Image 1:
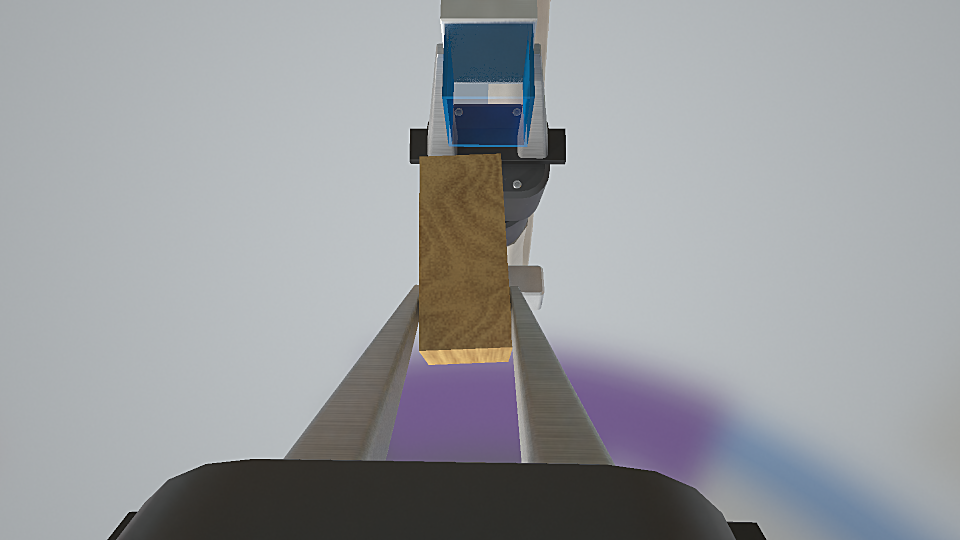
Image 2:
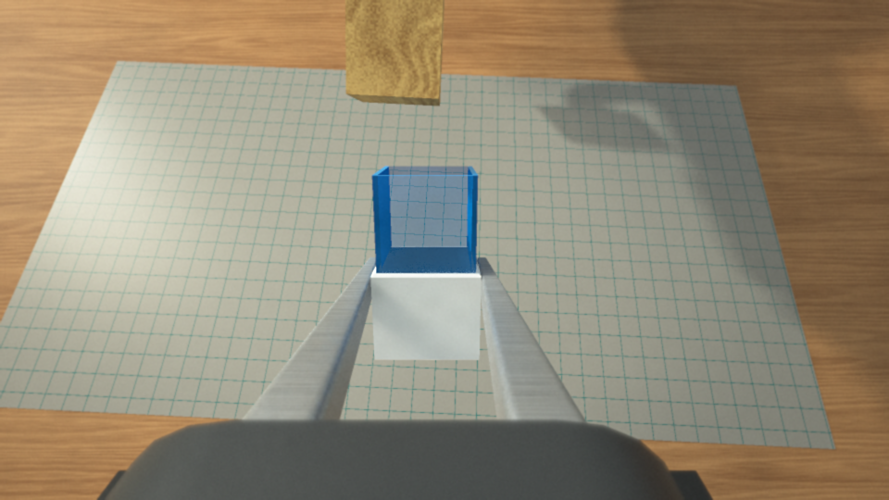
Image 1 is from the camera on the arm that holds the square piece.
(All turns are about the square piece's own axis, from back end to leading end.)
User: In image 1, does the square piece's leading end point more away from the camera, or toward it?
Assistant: away
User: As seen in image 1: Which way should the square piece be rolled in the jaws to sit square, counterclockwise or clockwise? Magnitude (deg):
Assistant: 0°
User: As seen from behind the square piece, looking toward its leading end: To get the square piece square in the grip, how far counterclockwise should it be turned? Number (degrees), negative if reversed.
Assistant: 0
